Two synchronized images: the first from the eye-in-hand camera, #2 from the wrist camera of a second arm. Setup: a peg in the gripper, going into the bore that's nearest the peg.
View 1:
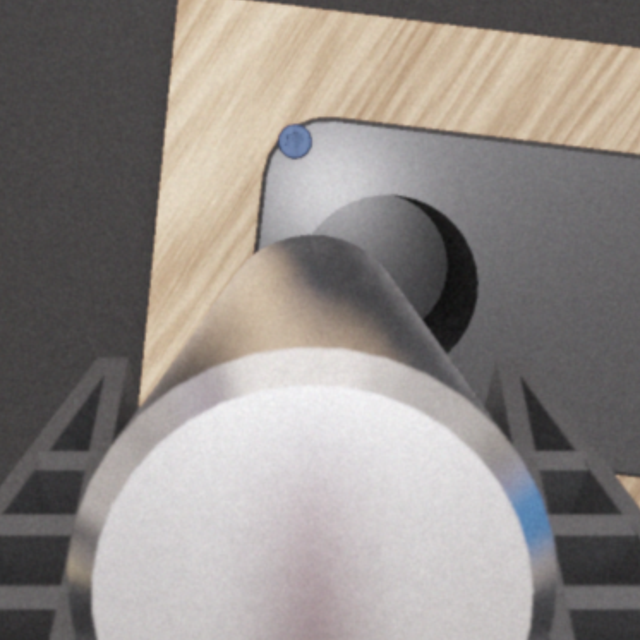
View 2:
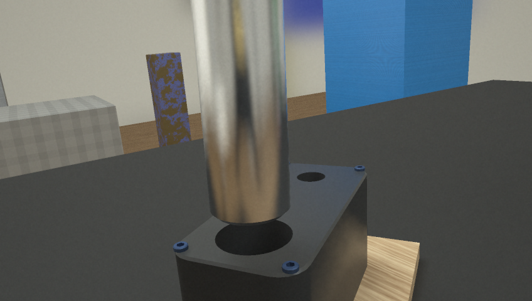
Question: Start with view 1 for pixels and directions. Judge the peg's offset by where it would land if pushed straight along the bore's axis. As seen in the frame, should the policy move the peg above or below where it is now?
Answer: Above

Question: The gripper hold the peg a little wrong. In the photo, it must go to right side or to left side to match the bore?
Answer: Right side
